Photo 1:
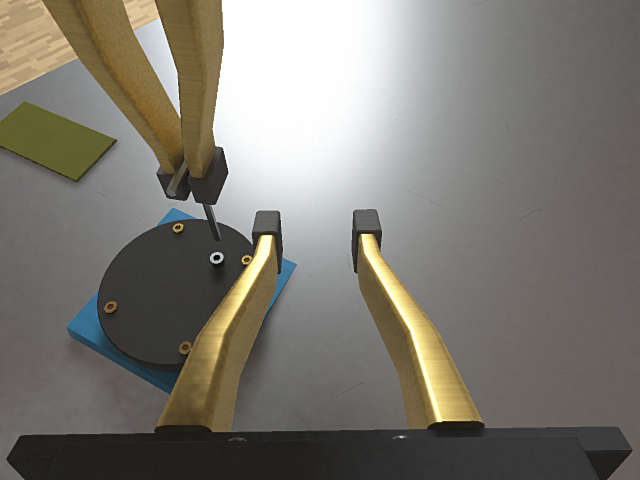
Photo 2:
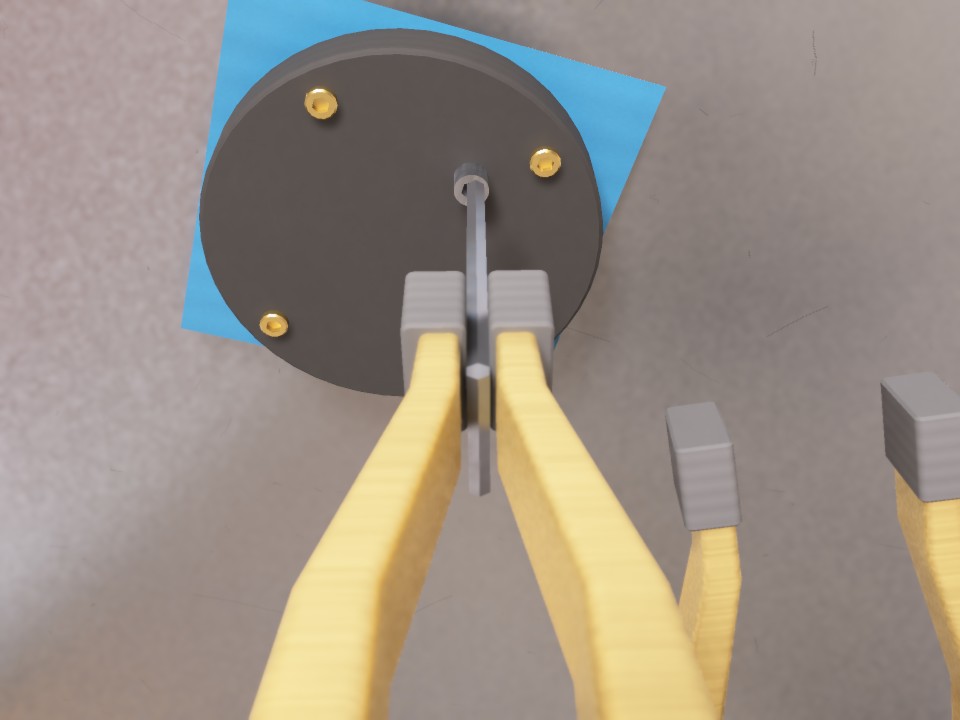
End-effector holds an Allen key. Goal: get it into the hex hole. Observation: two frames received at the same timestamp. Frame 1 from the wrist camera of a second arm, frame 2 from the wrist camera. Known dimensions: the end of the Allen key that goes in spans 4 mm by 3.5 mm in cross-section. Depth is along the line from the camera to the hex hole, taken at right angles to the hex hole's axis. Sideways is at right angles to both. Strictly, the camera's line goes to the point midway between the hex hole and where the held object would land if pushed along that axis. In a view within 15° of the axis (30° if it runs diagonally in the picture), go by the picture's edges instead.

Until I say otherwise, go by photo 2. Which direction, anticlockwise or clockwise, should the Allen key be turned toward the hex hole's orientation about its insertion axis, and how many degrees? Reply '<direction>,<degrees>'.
clockwise,17
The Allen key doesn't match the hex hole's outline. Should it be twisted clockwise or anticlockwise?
clockwise
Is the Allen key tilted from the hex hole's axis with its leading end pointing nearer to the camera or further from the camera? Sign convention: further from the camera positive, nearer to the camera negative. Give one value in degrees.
1
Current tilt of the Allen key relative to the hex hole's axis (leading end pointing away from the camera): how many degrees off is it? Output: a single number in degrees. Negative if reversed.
1
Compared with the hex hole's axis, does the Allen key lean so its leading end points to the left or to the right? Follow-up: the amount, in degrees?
0 deg
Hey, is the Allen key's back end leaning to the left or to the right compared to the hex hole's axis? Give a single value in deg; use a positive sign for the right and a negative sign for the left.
0
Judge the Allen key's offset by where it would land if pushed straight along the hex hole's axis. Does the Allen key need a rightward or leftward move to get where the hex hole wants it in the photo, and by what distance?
Leftward, 0.9 mm
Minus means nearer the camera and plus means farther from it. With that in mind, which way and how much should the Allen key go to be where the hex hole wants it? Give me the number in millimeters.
+6.1 mm
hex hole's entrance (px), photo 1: [216, 257]
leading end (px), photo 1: [218, 239]
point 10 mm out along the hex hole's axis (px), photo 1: [213, 248]
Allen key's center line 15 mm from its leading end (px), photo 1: [212, 222]
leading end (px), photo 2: [475, 188]
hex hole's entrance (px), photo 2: [471, 190]
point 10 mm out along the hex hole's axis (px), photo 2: [471, 214]
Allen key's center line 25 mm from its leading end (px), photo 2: [476, 252]
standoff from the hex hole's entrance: 10.2 mm
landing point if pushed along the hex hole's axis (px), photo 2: [474, 164]
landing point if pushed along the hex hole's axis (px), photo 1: [221, 248]
